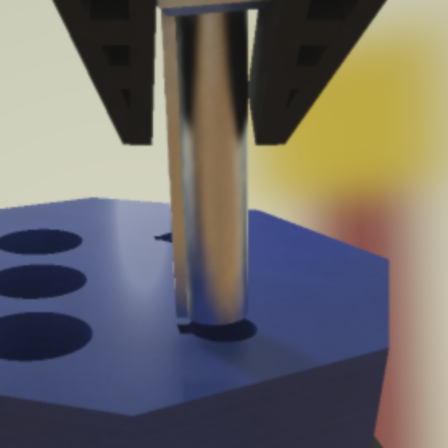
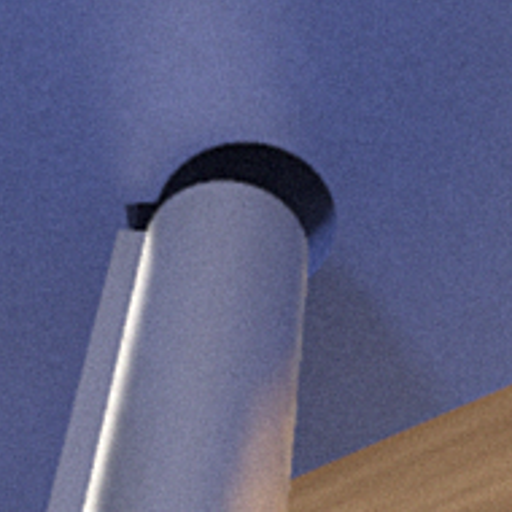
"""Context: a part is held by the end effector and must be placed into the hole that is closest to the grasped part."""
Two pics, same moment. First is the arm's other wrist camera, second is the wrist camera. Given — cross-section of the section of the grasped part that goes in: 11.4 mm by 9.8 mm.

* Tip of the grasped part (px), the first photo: (216, 312)
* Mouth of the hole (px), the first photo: (222, 327)
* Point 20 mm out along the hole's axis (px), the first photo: (229, 203)
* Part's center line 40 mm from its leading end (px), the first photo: (210, 36)
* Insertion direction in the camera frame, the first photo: [0.00, 0.89, 0.46]
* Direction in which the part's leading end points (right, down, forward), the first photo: [0.07, 0.88, 0.47]
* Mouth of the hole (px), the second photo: (245, 222)
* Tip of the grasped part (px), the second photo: (226, 253)
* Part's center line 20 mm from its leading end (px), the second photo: (192, 469)
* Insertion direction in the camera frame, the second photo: [0.00, -0.35, 0.94]
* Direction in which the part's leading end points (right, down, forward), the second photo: [0.07, -0.36, 0.93]
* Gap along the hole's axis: 3 mm
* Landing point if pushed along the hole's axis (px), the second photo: (226, 228)
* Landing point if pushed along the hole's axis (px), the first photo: (215, 328)
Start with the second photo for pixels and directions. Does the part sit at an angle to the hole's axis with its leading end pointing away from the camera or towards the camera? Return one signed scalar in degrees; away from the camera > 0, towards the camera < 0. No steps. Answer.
-1
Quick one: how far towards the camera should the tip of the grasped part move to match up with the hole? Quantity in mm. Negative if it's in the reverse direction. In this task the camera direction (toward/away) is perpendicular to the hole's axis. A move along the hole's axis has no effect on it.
0
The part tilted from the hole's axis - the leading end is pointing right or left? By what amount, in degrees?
Right, 4°
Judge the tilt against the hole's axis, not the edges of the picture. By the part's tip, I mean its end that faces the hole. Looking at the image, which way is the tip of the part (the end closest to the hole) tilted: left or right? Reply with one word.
right
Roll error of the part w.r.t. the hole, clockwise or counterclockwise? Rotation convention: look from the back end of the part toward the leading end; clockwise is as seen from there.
Clockwise
